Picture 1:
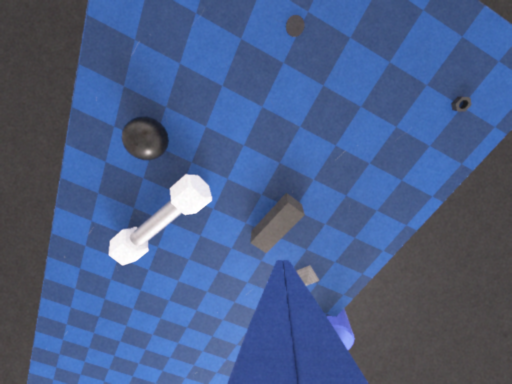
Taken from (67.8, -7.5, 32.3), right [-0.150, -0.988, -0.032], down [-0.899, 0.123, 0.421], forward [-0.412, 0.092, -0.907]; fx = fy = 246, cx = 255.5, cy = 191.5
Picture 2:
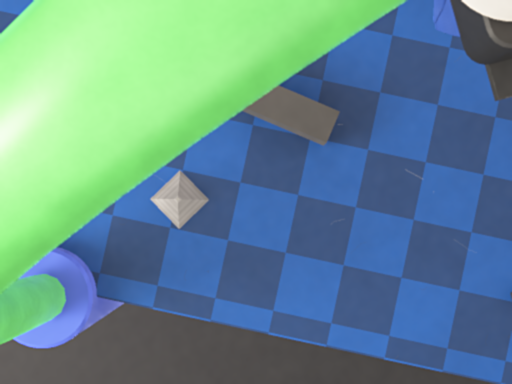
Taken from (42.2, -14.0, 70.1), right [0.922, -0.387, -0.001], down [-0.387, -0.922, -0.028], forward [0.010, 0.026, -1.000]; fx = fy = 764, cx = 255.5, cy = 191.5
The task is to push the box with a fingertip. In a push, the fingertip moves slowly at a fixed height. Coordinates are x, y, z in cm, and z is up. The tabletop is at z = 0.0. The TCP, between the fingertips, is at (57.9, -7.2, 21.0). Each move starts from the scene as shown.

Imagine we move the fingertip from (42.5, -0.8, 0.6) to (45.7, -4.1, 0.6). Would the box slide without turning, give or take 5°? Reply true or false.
true

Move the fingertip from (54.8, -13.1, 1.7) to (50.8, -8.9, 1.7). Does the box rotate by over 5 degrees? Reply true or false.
false

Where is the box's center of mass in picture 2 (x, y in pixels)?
(288, 110)

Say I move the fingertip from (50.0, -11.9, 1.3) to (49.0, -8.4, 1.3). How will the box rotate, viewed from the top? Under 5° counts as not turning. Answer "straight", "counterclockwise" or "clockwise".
counterclockwise

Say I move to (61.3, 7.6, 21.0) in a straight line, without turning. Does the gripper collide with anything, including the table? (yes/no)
no

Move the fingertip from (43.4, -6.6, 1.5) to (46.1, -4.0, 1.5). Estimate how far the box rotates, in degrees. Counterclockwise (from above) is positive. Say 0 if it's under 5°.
-24

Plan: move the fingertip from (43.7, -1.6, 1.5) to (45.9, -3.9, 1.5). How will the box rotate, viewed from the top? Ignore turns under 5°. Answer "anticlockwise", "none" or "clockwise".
none

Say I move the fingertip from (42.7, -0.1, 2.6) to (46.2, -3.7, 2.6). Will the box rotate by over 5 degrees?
No

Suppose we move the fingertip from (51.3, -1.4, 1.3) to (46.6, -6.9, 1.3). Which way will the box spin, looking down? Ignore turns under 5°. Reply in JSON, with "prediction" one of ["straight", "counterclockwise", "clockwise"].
{"prediction": "counterclockwise"}
